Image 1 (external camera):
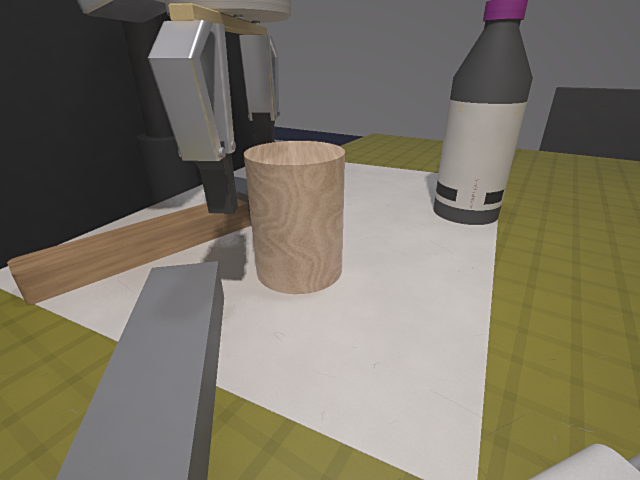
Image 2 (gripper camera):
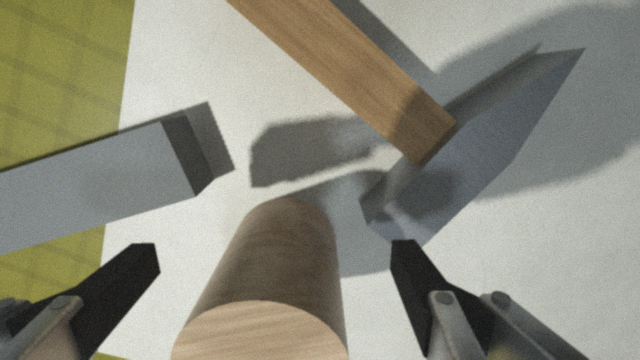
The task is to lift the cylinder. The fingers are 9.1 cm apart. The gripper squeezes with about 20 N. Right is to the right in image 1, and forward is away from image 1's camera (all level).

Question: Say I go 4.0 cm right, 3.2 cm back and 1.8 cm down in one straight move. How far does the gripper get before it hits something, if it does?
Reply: About 3.4 cm
